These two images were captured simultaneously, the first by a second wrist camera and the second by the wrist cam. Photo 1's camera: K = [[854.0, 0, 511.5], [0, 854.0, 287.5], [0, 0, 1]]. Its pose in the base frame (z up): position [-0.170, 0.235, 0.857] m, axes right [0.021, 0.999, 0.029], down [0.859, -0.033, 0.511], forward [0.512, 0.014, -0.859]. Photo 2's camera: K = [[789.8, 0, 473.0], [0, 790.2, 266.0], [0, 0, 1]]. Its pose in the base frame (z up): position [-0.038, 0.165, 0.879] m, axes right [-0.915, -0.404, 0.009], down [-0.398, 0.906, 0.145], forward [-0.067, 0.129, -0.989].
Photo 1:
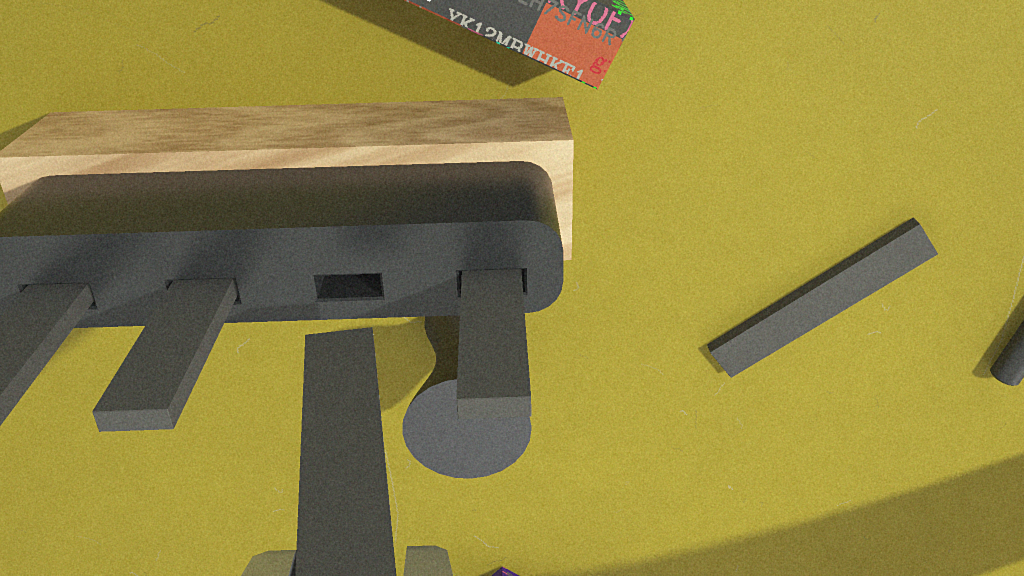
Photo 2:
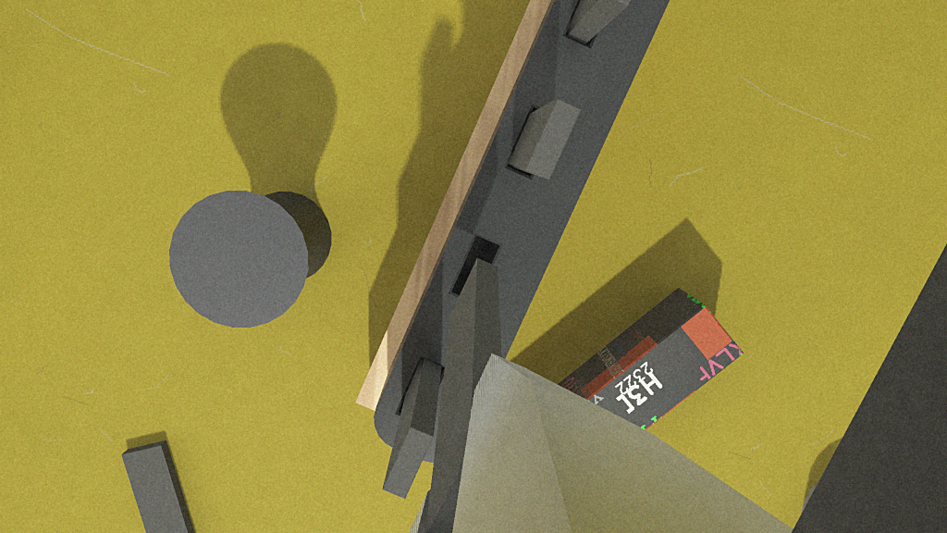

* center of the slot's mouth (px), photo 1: [348, 287]
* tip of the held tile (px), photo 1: [340, 340]
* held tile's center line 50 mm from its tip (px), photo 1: [344, 473]
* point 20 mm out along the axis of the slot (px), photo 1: [337, 328]
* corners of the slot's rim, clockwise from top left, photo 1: [313, 276], [379, 274], [382, 297], [316, 300]
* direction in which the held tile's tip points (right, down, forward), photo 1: [-0.19, -0.46, 0.87]
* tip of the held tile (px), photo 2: [474, 289]
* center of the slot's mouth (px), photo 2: [475, 269]
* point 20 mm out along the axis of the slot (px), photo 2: [476, 280]
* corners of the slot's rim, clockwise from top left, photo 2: [476, 235], [499, 245], [474, 302], [451, 292]
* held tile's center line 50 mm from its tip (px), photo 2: [470, 377]
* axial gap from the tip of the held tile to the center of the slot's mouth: 25.3 mm
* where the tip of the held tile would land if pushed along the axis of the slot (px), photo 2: [473, 274]
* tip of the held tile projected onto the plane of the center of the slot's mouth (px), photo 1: [353, 287]

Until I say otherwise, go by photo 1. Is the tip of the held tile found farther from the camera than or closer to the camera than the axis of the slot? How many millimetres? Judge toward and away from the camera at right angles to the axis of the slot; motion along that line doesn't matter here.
closer, 0.6 mm

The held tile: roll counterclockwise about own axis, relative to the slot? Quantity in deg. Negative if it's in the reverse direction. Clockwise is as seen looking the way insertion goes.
-0.4

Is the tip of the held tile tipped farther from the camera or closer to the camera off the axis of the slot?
farther

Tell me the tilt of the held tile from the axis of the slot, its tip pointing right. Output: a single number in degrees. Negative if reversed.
-8.0

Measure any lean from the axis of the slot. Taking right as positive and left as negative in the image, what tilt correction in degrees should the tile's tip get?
8.0°

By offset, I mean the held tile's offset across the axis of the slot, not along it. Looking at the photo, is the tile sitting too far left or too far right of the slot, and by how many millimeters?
Too far right, 1.5 mm

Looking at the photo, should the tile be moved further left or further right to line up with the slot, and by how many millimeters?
Further left, 1.5 mm

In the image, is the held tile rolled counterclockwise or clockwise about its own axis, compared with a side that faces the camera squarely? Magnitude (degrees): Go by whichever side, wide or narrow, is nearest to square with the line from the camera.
counterclockwise, 5.0°

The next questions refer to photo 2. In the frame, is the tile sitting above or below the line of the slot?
Below
